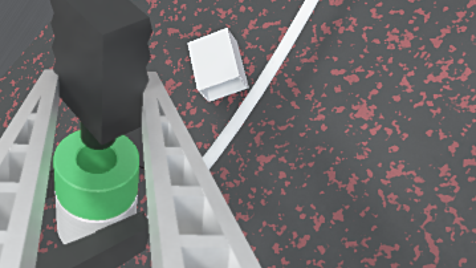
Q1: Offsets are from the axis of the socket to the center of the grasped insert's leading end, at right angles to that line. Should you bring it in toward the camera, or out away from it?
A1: In toward the camera
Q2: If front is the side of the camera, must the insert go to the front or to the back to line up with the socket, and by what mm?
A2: To the front, 1.4 mm.
